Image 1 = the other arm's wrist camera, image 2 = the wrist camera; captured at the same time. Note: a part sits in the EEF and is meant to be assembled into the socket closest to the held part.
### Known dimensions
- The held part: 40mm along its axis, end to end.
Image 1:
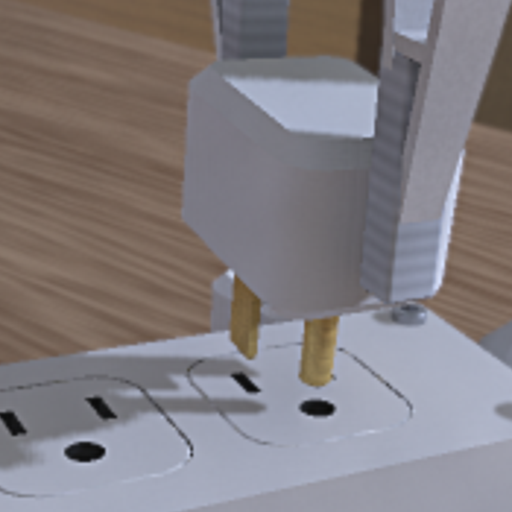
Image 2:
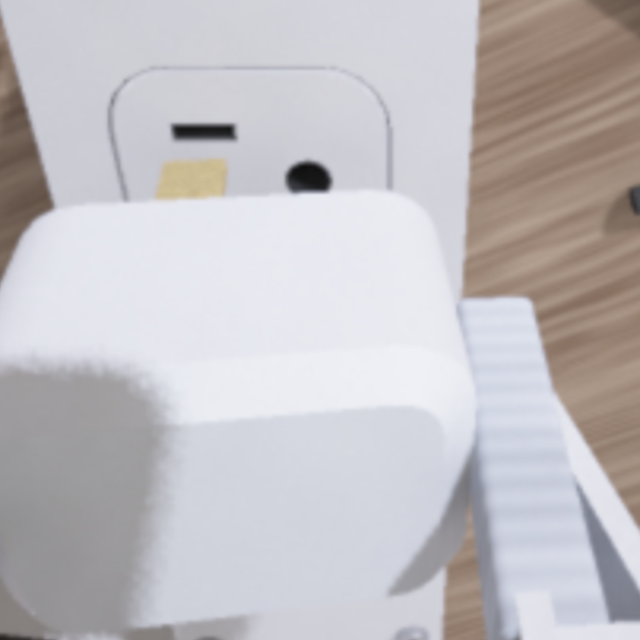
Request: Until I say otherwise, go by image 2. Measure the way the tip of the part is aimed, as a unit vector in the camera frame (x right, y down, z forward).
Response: [-0.15, -0.57, 0.81]
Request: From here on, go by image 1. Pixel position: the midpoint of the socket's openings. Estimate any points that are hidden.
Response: (298, 390)
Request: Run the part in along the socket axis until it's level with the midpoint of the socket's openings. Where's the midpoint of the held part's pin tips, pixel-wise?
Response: (294, 391)
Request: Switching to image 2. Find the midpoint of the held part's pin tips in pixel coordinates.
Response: (252, 211)
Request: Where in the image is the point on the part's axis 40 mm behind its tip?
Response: (232, 522)
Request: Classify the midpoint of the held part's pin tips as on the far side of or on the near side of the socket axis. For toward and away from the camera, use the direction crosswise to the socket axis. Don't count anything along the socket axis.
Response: far side
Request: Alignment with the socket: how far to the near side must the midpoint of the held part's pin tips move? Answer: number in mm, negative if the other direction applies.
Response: 0.8
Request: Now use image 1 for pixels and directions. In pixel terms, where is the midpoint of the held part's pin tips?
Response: (296, 360)
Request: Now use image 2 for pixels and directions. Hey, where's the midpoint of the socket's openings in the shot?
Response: (256, 181)
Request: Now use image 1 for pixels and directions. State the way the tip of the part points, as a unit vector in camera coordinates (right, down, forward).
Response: [-0.14, 0.84, 0.53]
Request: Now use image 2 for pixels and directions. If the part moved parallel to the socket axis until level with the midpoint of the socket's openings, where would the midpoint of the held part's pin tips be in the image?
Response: (257, 187)
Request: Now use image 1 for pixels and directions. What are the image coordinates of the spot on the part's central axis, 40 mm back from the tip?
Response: (325, 98)
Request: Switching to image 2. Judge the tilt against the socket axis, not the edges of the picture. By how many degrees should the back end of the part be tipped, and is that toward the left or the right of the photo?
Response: 4°, toward the left.
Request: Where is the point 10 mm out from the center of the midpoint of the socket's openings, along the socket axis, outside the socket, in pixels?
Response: (246, 231)
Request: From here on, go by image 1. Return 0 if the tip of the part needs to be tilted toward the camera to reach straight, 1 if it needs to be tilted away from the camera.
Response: 0
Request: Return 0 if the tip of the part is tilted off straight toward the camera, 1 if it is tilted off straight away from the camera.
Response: 1
